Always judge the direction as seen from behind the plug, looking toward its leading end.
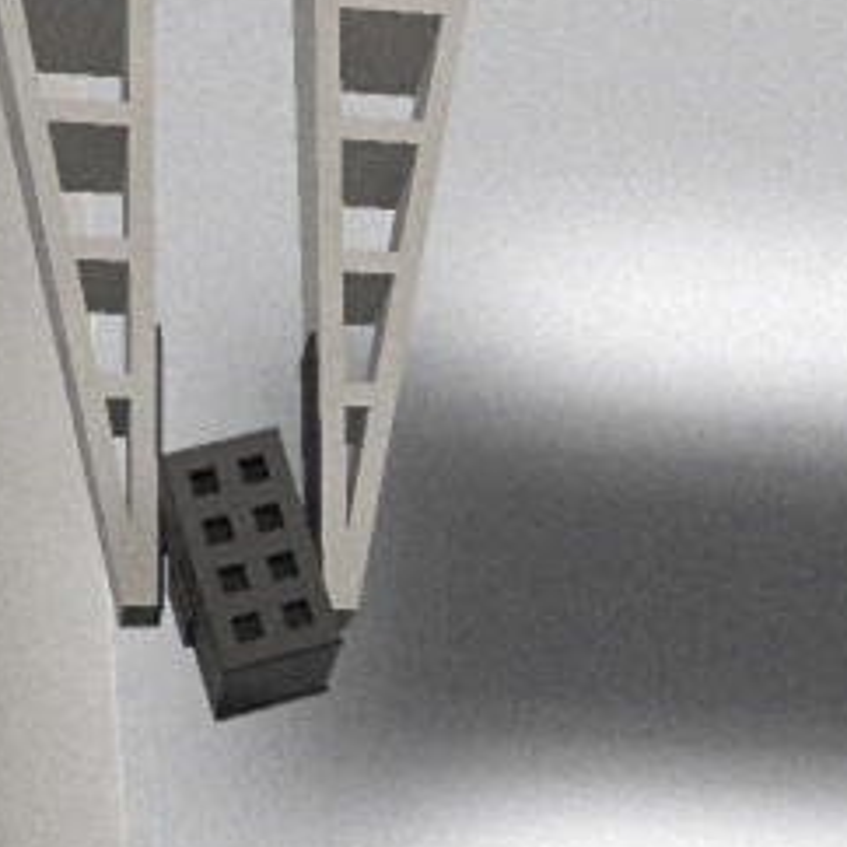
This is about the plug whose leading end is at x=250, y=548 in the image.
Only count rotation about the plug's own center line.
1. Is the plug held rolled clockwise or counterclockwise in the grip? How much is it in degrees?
15.3° clockwise
